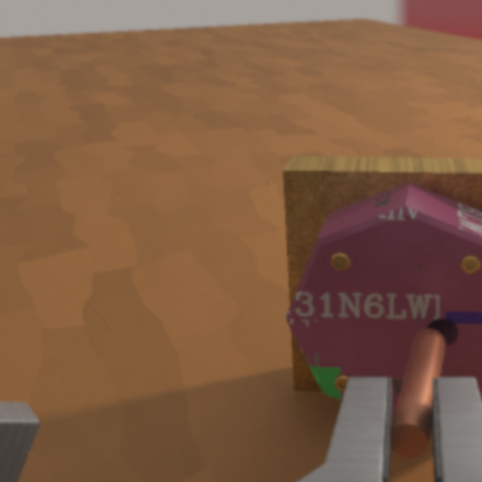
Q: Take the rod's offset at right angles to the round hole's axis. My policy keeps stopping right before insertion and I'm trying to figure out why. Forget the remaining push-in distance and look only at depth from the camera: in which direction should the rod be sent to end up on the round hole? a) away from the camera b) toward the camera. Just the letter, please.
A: a
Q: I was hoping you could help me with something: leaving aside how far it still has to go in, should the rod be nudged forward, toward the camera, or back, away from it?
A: back
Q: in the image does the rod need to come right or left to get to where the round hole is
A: right
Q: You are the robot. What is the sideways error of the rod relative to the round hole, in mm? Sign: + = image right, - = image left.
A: -3 mm
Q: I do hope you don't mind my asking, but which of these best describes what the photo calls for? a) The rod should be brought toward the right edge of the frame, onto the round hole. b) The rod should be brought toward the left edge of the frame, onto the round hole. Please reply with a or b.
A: a
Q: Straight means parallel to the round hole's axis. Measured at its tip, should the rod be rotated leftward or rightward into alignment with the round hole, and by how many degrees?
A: Leftward, 5°
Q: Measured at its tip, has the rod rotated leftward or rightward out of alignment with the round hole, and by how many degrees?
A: Rightward, 5°
